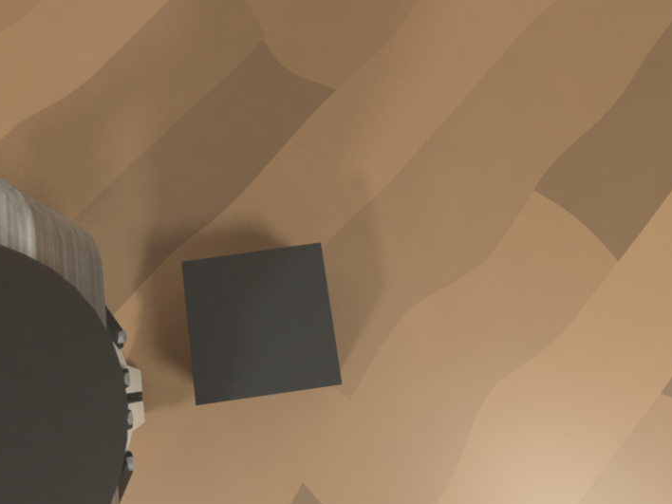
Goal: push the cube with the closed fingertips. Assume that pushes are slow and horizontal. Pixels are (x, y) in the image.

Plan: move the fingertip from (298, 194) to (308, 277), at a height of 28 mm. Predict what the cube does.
It slides, and turns clockwise by about 35° (seen from above).

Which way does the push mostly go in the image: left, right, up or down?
down
